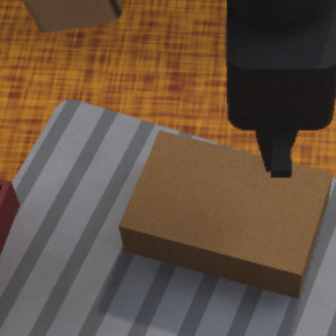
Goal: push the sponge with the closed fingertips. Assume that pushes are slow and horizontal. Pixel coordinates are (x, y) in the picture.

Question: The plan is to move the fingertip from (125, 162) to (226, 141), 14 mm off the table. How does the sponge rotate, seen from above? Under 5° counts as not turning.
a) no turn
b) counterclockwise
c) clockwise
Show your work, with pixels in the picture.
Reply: In the picture, it goes mostly right.
The center of mass is at (227, 212).
The push's line passes above the center of mass.
Pushing right, above the center of mass, turns it clockwise.
Answer: c
